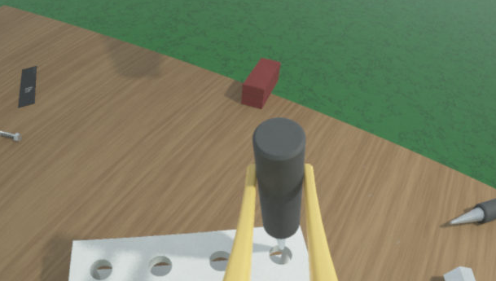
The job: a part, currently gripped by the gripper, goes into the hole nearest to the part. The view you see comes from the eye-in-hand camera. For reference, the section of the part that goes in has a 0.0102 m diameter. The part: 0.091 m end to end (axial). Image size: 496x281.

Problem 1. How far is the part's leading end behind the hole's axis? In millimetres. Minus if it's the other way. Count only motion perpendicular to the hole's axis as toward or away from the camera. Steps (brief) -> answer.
Bottom at (281, 247), hole at (280, 254)
Gap along the axis ≈ 2.0 mm
Pushed straight in, it lands at (281, 250)
Its miss has a component of 4.7 px away from the viewer
Scale that way ≈ 1.68 px/mm
Offset = 4.7 / 1.68 = 2.8 mm
So: 2.8

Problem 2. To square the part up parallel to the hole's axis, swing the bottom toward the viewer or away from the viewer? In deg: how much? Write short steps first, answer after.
If it were straight, the part would be seen about 34° from end-on
It's seen about 20° from end-on
Its rear end leans 34 - 20 = 14° toward the viewer, so its bottom points away from the viewer
So: toward, 14 degrees

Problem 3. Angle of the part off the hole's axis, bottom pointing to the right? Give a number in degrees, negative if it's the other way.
5
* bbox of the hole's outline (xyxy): [268, 244, 292, 264]
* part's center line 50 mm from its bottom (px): (280, 201)
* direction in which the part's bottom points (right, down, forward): [0.02, 0.52, 0.85]
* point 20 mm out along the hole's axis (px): (285, 231)
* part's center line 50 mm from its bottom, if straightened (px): (297, 178)
